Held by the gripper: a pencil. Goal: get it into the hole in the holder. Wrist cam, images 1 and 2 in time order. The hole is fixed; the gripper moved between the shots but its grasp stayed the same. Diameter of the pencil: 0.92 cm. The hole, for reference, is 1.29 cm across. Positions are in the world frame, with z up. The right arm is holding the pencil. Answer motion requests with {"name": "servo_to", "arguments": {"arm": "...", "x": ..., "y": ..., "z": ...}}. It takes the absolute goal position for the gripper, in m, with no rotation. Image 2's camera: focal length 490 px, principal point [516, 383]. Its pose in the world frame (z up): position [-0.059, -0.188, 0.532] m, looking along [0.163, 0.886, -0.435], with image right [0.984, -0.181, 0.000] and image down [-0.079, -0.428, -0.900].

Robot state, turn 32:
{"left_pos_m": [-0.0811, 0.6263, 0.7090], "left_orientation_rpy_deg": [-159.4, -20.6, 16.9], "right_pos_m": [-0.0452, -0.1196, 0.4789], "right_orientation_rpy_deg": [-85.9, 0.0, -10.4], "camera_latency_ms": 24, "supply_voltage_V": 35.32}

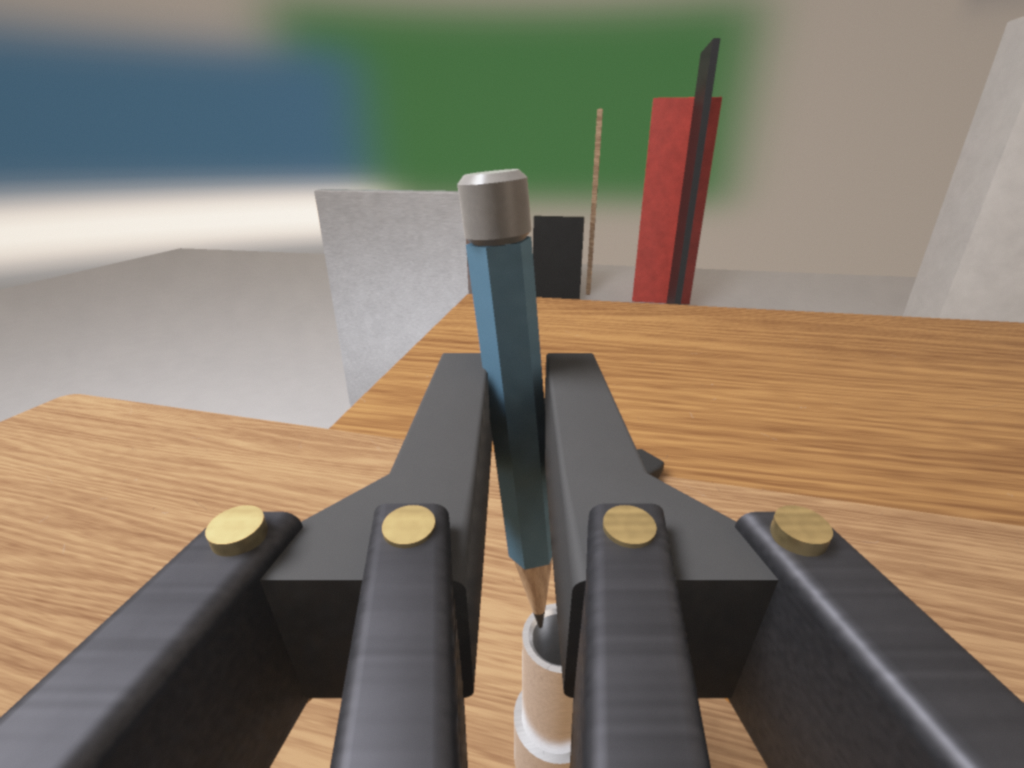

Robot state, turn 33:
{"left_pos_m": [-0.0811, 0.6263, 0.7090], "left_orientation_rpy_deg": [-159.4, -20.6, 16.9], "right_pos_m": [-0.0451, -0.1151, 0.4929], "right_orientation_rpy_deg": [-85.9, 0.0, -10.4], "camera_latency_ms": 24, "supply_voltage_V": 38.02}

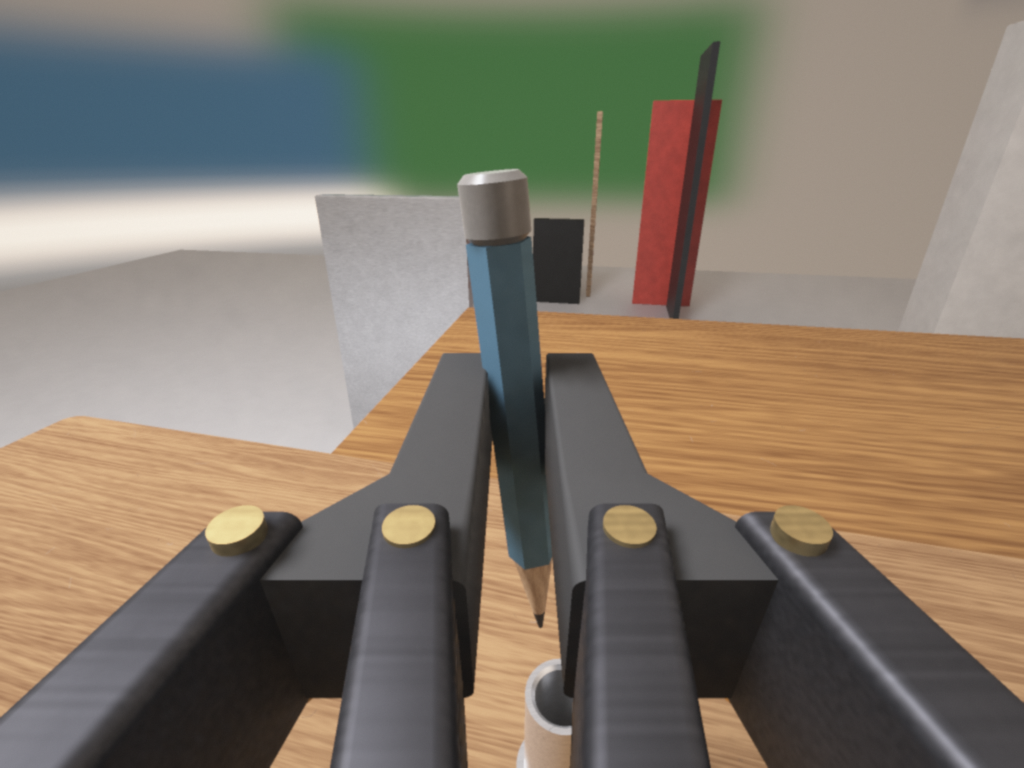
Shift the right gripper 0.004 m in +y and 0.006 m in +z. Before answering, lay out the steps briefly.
Now at [-0.0451, -0.1151, 0.4929]
Move by [0.0000, 0.0040, 0.0060]
x: -0.0451 + 0.0000 = -0.0451
y: -0.1151 + 0.0040 = -0.1111
z: 0.4929 + 0.0060 = 0.4989
Answer: {"name": "servo_to", "arguments": {"arm": "right", "x": -0.0451, "y": -0.1111, "z": 0.4989}}
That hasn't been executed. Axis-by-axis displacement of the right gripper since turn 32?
[0.0001, 0.0045, 0.0140]
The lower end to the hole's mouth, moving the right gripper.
{"name": "servo_to", "arguments": {"arm": "right", "x": -0.0394, "y": -0.1154, "z": 0.4692}}
